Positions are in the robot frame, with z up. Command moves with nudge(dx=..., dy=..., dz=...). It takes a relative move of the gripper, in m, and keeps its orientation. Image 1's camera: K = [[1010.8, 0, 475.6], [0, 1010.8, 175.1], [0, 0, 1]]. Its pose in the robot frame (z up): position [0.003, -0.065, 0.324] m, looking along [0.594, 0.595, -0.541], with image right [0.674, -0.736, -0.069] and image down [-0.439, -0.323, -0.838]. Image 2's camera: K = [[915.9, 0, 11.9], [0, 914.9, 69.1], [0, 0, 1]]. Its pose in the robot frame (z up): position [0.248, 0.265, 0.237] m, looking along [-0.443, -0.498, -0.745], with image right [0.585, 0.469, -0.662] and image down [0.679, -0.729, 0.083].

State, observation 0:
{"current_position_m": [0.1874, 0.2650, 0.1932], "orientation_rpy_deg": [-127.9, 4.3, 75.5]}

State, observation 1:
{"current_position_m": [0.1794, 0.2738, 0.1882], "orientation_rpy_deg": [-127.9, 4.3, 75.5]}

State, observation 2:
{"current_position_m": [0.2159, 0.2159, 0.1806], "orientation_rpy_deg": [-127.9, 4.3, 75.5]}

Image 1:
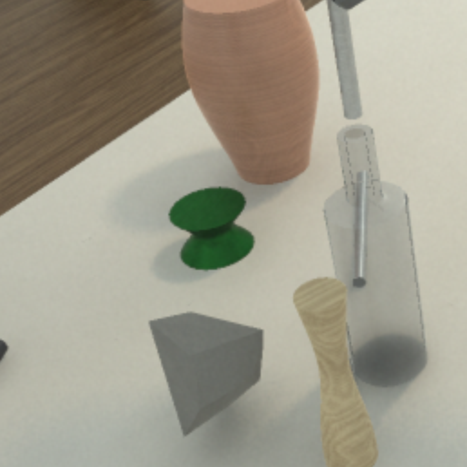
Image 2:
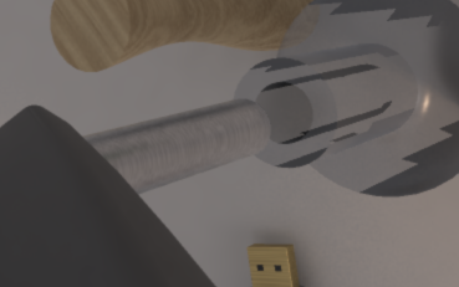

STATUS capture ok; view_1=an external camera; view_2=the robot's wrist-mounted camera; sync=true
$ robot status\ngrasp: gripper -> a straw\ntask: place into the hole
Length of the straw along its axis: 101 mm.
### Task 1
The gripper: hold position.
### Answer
nudge(dx=0.0000, dy=0.0000, dz=0.0000)
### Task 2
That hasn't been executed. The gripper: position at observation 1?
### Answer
[0.1794, 0.2738, 0.1882]
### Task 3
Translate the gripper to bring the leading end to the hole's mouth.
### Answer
nudge(dx=0.0002, dy=0.0013, dz=-0.0091)
